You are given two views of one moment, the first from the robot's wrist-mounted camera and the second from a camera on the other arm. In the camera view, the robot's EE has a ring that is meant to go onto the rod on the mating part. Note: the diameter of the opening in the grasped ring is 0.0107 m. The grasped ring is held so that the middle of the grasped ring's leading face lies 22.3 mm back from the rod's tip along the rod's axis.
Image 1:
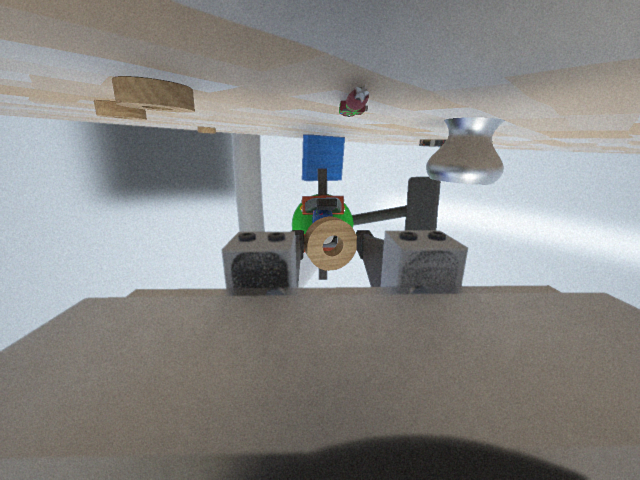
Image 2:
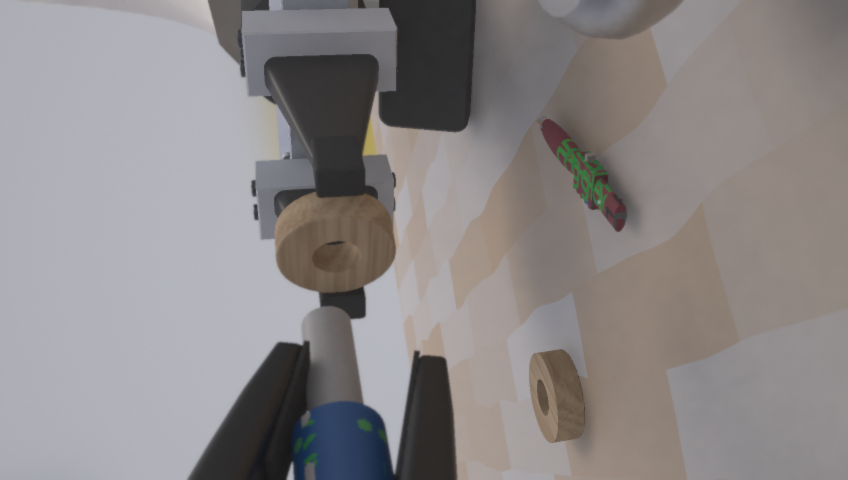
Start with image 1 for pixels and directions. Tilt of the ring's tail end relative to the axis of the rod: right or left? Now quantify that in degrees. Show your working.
Leading end at (327, 241)
10 mm back along its center line: (334, 247)
If it were straight, that would be at (328, 247)
The difference has a component of 5.6 px right
At about 2.08 px/mm, that's 5.6 / 2.08 = 2.7 mm
Its tail end leans asin(2.7 / 10) = 16° that way, so its leading end points left
Answer: right, 16 deg
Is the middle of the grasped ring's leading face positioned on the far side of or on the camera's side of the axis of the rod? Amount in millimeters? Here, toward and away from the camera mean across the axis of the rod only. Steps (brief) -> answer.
Image 1: leading end at (327, 241), rod at (325, 236)
Image 2: leading end at (336, 257), rod at (326, 325)
Let g be the gap along the axis, d the offset away from image 1's camera, and s the offset to the right in image 1
s ≈ 1.1 mm
In image 1 it looks 2.8 mm out along the axis: 0.29 g + 0.96 d - 0.01 s = 2.8
In image 2 it looks 14.5 mm out along the axis: 0.64 g + 0.15 d + 0.75 s = 14.5
Solving: g = 22.3 mm, d = -3.8 mm
Answer: camera's side, 3.8 mm
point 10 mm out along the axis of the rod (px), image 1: (325, 241)
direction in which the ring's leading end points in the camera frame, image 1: [-0.29, -0.28, 0.91]
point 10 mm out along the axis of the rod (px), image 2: (322, 294)
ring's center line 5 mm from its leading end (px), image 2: (334, 239)
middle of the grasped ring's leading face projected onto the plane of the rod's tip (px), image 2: (346, 322)
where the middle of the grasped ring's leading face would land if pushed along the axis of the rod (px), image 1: (326, 229)
